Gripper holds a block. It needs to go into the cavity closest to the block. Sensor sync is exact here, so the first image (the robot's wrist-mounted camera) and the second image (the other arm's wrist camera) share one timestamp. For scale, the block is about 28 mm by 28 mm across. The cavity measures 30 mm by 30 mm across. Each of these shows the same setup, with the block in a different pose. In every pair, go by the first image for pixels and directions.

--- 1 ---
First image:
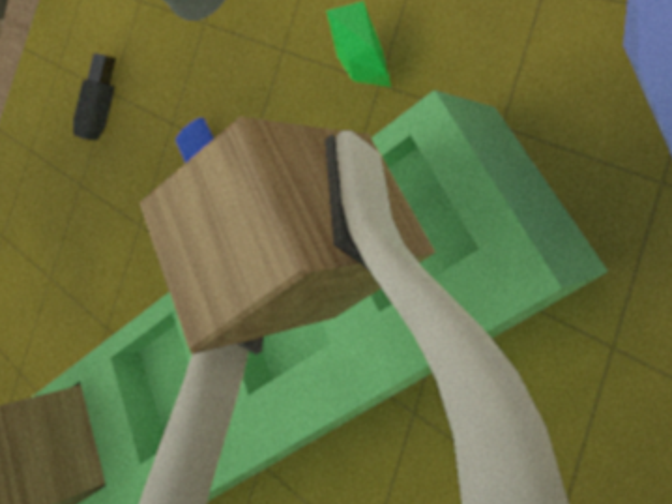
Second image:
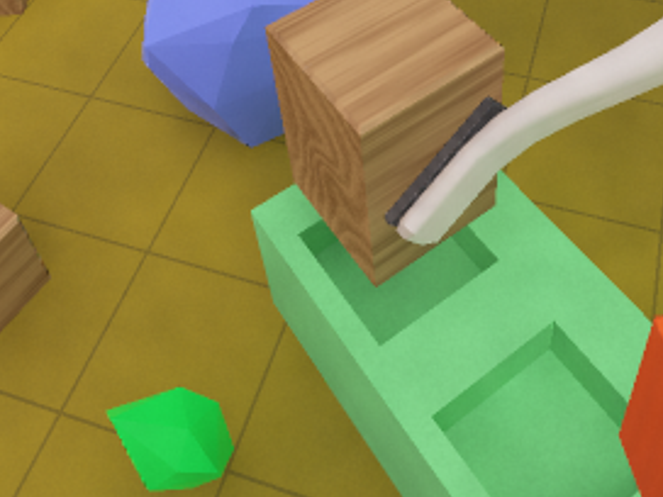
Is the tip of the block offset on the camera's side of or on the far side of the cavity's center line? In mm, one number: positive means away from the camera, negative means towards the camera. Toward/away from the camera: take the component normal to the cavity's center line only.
0.0
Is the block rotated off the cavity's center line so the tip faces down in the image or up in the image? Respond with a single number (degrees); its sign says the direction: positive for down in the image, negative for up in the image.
0.0
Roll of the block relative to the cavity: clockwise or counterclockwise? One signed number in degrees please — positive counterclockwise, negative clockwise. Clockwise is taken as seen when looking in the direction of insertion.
0.0
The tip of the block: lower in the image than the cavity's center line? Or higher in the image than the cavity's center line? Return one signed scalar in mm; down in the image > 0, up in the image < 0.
0.0
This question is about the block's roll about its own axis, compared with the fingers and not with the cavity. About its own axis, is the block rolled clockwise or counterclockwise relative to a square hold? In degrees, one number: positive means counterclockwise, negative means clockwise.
0.0
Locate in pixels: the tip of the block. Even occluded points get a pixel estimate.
(354, 224)

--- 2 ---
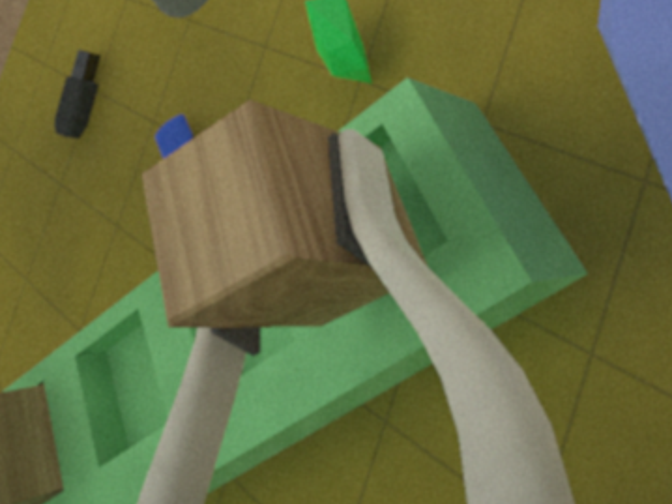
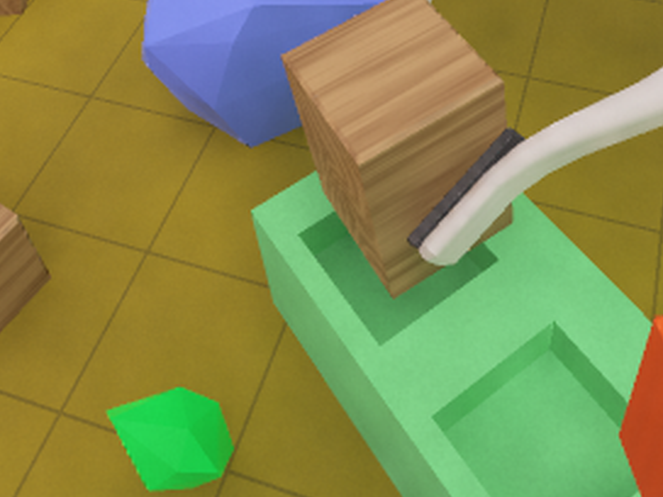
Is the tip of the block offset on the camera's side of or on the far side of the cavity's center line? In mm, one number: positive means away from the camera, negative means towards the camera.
-2.6
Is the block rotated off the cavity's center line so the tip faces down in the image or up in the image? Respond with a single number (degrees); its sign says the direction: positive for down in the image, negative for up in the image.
4.9
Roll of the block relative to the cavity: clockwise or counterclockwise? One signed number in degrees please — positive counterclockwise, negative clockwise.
-4.9
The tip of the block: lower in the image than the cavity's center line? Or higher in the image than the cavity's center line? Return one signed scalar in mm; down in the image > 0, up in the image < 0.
4.6
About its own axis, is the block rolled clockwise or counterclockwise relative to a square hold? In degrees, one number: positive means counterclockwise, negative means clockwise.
-4.8
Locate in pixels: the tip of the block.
(352, 235)
